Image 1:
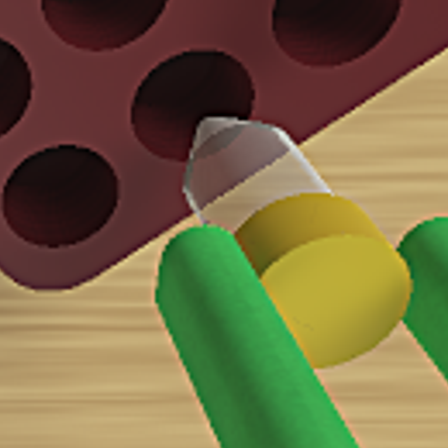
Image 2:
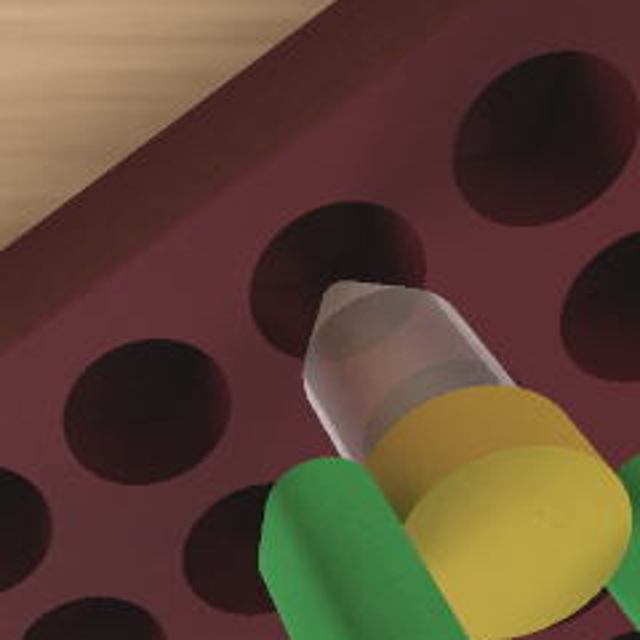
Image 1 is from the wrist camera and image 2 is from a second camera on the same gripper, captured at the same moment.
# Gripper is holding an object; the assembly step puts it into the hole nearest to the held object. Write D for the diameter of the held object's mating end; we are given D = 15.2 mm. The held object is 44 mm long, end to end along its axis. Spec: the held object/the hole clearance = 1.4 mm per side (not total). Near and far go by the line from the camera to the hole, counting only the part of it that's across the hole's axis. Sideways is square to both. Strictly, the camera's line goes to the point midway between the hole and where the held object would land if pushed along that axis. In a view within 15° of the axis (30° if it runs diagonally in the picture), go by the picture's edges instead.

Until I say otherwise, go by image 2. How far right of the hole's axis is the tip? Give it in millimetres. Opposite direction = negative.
-0.4
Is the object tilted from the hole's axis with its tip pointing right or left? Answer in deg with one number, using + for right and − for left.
0.0
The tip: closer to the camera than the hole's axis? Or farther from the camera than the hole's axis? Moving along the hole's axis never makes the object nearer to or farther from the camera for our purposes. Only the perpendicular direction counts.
closer
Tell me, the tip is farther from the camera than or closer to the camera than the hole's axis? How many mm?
1.5 mm closer
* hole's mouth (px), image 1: (192, 106)
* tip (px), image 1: (210, 128)
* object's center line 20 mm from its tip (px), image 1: (256, 197)
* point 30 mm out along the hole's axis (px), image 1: (260, 209)
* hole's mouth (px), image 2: (337, 283)
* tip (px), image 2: (341, 298)
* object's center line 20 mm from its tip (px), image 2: (408, 395)
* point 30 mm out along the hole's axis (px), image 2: (438, 430)
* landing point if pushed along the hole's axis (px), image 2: (326, 275)
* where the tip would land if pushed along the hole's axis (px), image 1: (200, 112)
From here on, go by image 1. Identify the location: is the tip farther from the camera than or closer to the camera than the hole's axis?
farther
